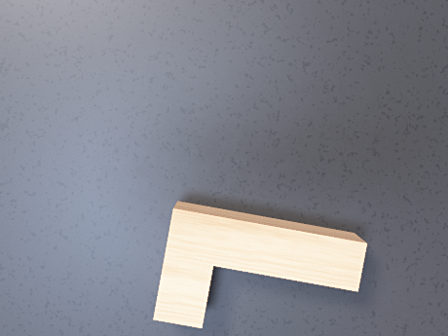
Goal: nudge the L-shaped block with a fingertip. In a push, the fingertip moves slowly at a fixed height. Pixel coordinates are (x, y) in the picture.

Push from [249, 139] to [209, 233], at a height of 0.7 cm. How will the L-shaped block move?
It slides, and turns counterclockwise by about 20° (seen from above).
